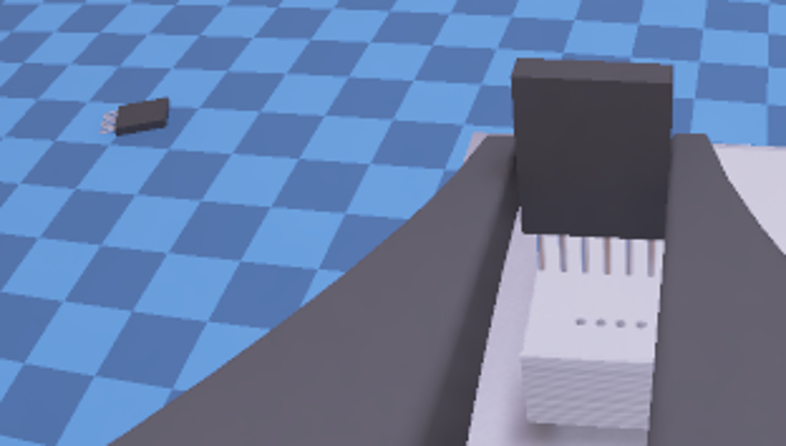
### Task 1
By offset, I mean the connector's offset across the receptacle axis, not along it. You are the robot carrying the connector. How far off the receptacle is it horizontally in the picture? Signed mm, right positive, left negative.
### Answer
-4.1 mm

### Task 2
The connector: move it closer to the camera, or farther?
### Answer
Farther
